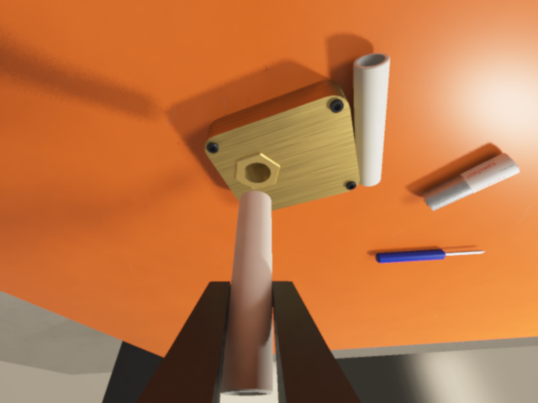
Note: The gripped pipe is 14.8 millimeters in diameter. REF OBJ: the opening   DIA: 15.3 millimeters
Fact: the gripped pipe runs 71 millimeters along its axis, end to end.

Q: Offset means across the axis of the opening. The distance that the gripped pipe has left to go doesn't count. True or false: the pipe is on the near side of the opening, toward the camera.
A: True
